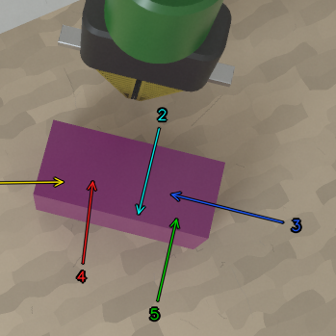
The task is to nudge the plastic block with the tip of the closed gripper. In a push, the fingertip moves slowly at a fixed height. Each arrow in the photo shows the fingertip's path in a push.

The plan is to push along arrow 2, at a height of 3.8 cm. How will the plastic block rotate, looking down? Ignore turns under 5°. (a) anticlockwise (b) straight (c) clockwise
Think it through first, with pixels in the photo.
The push goes from (159, 128) to (138, 213).
In the photo, it goes mostly down.
The center of mass is at (126, 187). Projected to the push's height, it's at (127, 183).
The push's line passes right of the center of mass.
Pushing down, right of the center of mass, turns it clockwise.
Answer: c
